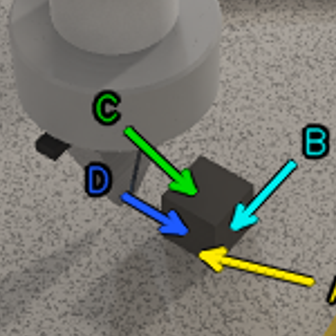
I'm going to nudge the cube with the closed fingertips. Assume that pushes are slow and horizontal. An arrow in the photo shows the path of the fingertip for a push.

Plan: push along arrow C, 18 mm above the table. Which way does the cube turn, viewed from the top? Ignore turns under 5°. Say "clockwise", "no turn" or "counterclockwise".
no turn
